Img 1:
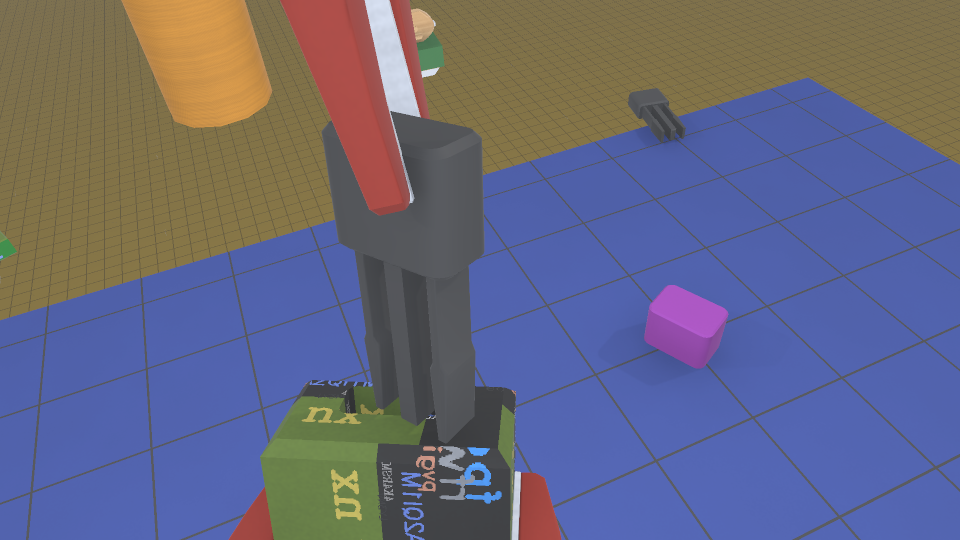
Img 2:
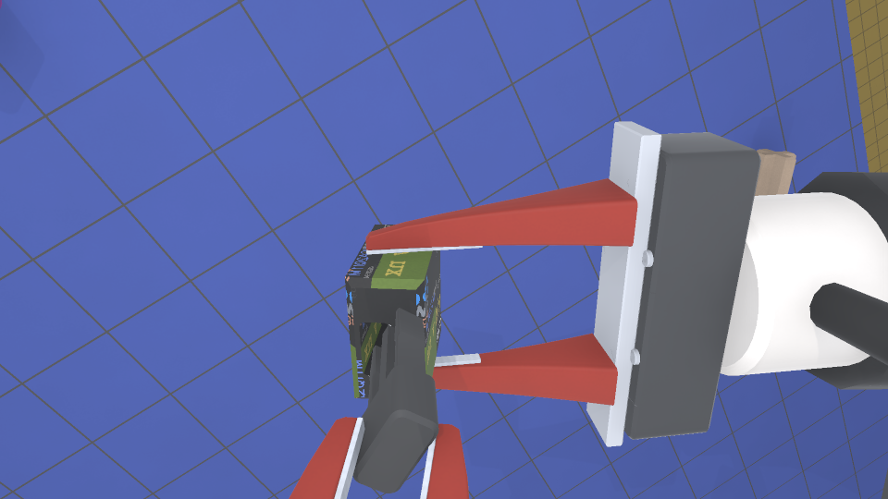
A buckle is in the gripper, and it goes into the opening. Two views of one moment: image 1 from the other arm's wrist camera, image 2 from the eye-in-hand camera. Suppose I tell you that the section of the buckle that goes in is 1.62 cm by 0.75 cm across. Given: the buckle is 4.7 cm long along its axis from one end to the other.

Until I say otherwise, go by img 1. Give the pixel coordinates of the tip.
[424, 410]

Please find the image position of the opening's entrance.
[392, 400]

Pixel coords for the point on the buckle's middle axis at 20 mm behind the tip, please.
[415, 307]

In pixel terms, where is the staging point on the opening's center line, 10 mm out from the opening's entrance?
[388, 349]

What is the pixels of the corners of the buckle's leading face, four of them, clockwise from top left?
[375, 406], [406, 381], [475, 415], [446, 443]

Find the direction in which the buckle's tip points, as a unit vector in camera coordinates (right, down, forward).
[0.02, 0.86, 0.51]

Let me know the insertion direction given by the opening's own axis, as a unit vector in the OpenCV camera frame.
[0.01, 0.93, 0.38]

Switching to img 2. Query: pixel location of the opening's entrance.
[375, 349]

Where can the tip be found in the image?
[397, 334]

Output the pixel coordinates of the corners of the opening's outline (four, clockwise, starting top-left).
[358, 322], [389, 323], [392, 376], [362, 375]

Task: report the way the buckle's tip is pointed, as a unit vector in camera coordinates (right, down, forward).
[-0.06, -0.38, 0.92]

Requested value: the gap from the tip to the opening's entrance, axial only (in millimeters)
3.0

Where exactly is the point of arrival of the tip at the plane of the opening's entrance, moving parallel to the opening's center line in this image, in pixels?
[399, 328]

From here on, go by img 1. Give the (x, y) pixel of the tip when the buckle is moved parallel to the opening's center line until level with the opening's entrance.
[425, 426]

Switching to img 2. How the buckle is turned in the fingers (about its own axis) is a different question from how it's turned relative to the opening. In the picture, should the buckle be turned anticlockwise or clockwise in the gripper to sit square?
anticlockwise

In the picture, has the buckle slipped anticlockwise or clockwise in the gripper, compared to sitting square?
clockwise

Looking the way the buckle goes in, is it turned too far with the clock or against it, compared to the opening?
With it

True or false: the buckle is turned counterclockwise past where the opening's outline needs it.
False

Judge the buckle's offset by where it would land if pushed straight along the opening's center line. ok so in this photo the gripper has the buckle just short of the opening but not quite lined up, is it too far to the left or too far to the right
too far to the right

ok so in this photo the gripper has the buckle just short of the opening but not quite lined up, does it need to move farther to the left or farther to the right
farther to the left

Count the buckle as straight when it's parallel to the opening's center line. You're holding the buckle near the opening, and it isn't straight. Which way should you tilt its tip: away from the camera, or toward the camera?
toward

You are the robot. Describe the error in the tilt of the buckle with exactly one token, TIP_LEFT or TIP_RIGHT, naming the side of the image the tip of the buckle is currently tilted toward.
TIP_LEFT

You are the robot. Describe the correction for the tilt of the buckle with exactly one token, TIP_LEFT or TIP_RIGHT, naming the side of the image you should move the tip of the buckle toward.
TIP_RIGHT

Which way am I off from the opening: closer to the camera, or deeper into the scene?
Closer to the camera.

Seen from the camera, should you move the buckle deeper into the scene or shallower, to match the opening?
Deeper
